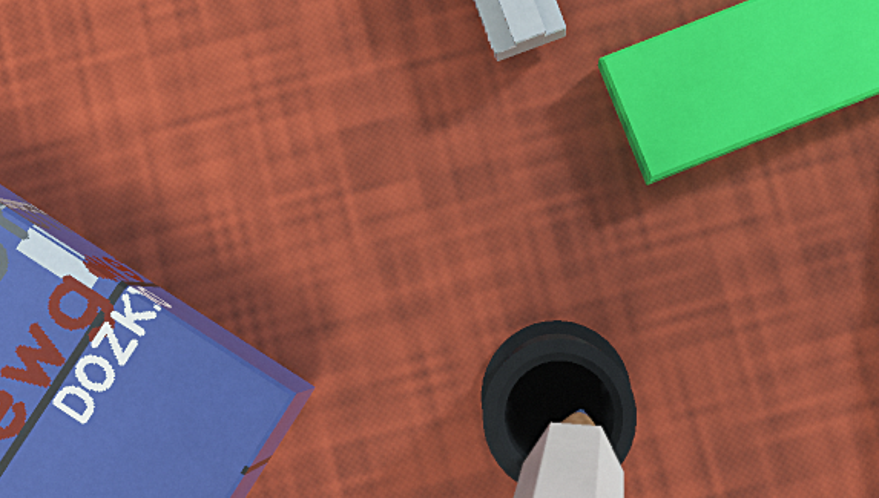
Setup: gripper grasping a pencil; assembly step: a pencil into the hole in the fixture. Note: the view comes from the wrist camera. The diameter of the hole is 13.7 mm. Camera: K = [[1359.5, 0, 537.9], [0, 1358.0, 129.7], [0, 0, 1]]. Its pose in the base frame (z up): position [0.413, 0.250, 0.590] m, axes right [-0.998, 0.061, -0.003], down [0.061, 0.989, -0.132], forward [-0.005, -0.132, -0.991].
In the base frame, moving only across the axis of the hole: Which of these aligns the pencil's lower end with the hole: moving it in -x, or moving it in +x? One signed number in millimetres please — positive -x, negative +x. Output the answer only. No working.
-2.6

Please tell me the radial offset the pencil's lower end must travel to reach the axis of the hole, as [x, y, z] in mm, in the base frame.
[2.6, 0.2, 0.0]

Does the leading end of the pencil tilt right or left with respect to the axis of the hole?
right

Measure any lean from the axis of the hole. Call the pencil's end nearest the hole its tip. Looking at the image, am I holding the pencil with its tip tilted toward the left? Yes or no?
No

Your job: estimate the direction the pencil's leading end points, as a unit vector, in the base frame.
[-0.07, -0.15, -0.99]

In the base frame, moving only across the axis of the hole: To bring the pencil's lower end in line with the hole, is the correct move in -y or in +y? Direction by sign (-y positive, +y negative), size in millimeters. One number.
-0.2

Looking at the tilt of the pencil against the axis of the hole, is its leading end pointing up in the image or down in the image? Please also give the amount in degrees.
up, 9°

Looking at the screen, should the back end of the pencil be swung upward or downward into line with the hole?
upward
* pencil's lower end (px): [580, 413]
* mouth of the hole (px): [559, 416]
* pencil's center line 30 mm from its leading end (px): [571, 480]
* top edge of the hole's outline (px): [559, 360]
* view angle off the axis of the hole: 4°

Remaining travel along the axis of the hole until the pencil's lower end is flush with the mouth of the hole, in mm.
Hard to tell when looking along the axis: probably 0 to 6 mm. A side view would help.
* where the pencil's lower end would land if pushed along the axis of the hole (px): [580, 413]
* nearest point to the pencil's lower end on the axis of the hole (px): [559, 416]
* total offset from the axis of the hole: 2.6 mm
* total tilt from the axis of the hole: 9°
